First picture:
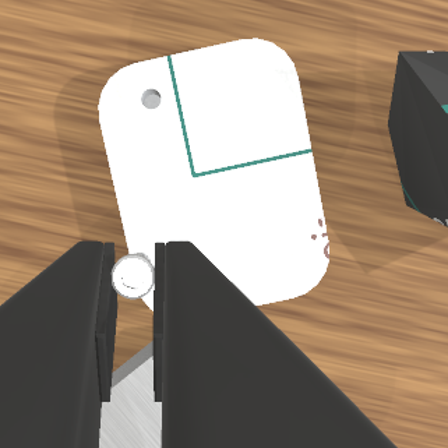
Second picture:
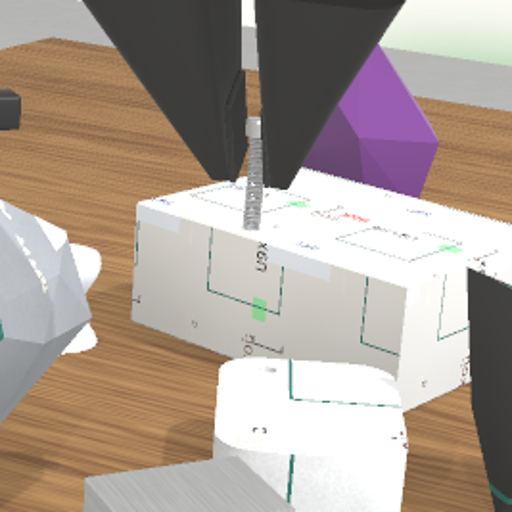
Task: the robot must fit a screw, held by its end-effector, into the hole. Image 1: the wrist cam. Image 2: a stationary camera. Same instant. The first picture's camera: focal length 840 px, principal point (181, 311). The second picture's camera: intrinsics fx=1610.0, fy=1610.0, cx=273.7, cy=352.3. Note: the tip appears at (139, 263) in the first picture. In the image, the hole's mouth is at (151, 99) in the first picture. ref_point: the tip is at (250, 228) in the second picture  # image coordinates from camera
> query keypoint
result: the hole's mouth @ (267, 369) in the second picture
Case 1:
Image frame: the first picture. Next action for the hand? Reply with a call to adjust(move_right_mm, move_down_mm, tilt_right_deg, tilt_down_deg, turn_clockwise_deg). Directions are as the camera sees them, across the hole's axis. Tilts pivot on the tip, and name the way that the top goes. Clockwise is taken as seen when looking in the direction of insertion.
adjust(0.5, -30.5, -1, 2, 0)
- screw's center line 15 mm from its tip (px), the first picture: (135, 271)
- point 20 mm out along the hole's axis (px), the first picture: (147, 90)
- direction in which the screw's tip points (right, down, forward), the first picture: [-0.01, -0.14, 0.99]
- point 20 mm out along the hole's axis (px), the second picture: (273, 293)
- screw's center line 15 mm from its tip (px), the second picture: (257, 162)
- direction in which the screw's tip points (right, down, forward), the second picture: [-0.09, 0.94, 0.33]
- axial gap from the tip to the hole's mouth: 44.7 mm
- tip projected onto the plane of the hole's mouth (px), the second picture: (237, 415)
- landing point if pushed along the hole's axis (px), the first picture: (149, 240)
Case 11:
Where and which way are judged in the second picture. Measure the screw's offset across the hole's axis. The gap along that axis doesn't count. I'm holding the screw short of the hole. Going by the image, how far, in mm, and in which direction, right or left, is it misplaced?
6.4 mm, left
